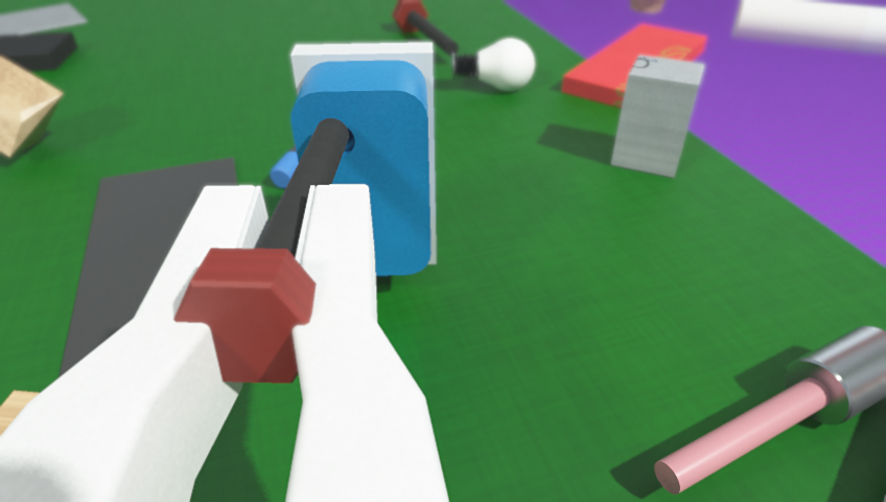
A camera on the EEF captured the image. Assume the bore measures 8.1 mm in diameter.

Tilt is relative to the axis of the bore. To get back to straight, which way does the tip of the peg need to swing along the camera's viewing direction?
Toward the camera
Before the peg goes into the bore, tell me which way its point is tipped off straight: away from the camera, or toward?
Away
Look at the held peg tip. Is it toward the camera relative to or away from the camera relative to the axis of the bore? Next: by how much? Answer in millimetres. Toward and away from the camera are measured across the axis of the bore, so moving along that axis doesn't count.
2.8 mm toward
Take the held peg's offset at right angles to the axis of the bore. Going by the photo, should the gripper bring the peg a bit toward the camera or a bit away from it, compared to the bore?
A bit away from the camera, 2.8 mm.
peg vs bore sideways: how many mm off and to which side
1.2 mm, left
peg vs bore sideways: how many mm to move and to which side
1.2 mm, right
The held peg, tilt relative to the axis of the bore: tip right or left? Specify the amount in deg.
4° right
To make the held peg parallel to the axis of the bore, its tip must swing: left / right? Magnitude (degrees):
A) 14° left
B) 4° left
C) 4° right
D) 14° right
B
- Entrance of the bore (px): (336, 140)
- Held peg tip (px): (332, 133)
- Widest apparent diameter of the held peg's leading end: 34 px
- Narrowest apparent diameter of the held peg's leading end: 30 px
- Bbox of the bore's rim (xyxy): [318, 123, 355, 156]
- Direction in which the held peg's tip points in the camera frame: [0.03, -0.57, 0.82]
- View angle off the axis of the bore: 29°
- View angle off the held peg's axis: 26°
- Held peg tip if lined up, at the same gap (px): (335, 146)
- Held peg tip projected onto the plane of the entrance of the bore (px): (333, 128)
